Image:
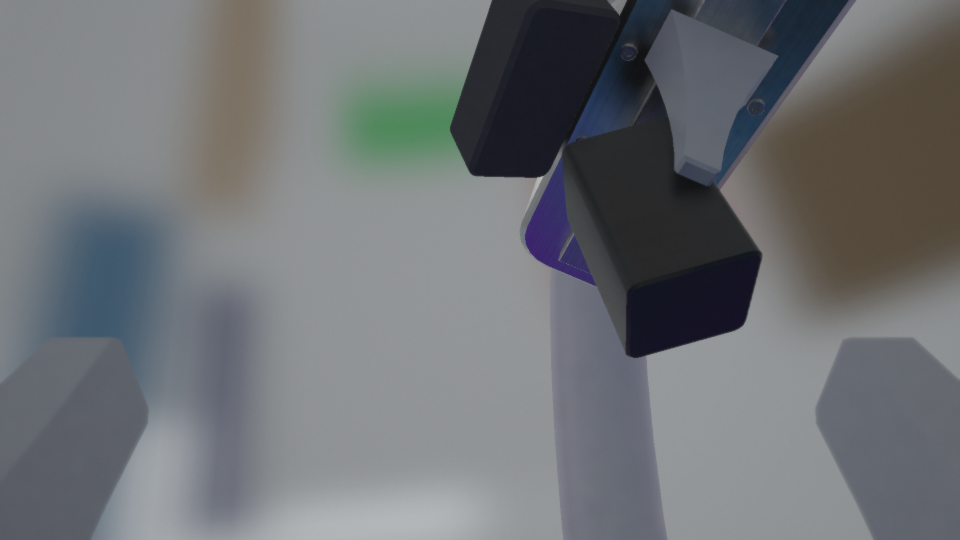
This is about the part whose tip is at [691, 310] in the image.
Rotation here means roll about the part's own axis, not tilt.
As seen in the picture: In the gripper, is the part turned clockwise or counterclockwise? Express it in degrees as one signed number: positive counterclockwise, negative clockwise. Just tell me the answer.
27
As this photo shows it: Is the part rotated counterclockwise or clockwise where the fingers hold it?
counterclockwise
